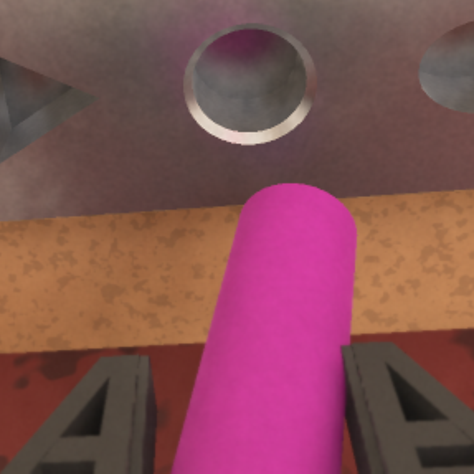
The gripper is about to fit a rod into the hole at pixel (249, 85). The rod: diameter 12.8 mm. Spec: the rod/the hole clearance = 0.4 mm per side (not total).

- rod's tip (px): (296, 230)
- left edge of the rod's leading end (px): (239, 231)
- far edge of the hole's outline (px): (259, 135)
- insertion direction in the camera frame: [0.04, -0.41, 0.91]
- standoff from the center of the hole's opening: 13 mm
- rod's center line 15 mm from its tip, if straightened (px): (316, 325)
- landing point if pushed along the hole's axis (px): (284, 171)
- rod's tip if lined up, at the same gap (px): (257, 136)
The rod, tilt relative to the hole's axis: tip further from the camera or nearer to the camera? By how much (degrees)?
3° nearer
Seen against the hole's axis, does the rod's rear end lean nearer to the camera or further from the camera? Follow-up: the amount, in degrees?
3° further
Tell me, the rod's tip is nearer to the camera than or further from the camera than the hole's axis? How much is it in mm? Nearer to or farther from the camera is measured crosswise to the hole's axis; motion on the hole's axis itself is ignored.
12 mm further
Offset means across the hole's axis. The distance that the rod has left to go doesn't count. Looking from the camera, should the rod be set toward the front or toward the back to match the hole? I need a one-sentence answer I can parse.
It should be set toward the front.
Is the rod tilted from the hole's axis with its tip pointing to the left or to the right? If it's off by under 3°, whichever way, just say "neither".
right
